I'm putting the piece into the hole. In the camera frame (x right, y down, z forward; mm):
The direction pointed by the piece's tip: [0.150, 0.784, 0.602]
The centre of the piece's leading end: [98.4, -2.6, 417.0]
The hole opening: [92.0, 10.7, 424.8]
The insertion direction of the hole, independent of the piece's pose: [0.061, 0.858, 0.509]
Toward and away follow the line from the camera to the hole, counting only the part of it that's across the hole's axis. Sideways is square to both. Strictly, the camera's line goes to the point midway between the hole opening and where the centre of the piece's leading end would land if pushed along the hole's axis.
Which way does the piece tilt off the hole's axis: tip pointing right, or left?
Right
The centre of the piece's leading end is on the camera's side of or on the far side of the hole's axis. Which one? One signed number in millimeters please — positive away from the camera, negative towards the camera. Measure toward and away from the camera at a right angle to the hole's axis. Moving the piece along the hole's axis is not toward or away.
+2
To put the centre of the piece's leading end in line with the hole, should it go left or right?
Left
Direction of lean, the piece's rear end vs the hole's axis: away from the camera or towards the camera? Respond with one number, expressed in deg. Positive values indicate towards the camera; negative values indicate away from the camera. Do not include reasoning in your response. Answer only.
+8
